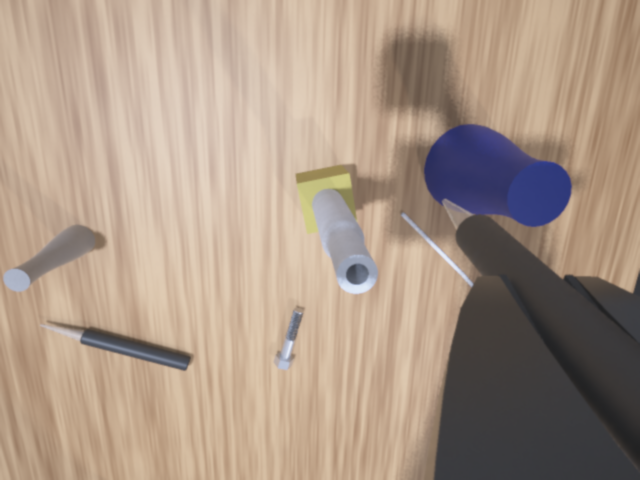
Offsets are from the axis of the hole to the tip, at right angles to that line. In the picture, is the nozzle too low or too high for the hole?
It's too high in the picture.
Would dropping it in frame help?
Yes
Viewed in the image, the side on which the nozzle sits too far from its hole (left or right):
Right
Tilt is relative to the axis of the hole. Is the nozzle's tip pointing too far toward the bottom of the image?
No
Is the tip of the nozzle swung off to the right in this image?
Yes.
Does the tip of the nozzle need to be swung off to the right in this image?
No.
